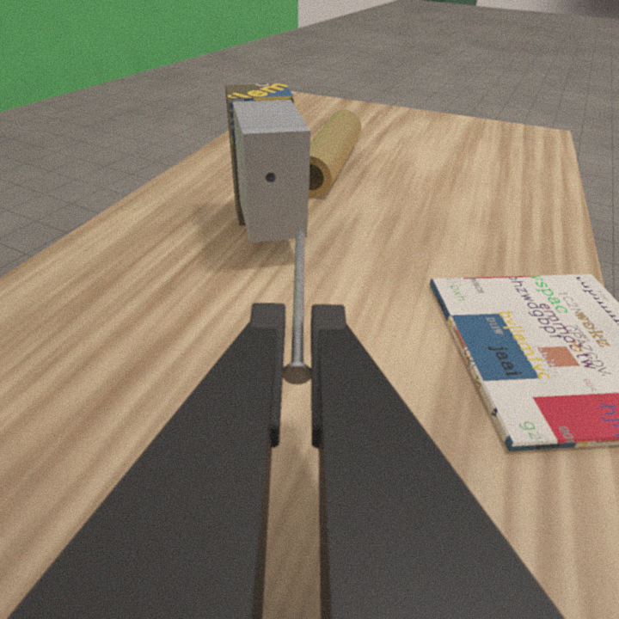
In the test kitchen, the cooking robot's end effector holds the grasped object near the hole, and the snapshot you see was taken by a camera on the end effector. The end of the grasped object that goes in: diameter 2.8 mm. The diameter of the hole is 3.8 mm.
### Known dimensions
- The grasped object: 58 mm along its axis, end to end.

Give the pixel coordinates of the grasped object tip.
[300, 228]
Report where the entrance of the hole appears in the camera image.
[270, 178]
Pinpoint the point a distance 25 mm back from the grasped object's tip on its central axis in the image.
[299, 279]
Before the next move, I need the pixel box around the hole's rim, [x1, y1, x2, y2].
[265, 172, 276, 183]
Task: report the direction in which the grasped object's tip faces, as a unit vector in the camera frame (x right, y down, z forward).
[0.00, -0.66, 0.75]
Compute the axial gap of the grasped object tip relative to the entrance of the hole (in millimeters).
30.2
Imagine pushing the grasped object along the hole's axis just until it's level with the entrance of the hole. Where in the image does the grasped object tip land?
[282, 185]
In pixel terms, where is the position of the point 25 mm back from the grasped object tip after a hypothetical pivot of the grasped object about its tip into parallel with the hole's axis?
[320, 277]
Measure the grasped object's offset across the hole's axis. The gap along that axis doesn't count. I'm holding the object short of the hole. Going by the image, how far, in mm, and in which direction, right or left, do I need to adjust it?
2.9 mm, left
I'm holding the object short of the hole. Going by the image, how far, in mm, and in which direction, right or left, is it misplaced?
2.9 mm, right
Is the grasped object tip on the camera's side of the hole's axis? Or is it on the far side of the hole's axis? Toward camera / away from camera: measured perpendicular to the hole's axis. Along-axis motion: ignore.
Far side
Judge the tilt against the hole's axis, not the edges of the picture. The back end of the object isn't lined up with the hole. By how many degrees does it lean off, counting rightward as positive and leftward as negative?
-12°
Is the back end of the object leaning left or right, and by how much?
Left, 12°
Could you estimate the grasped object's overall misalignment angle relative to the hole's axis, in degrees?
13
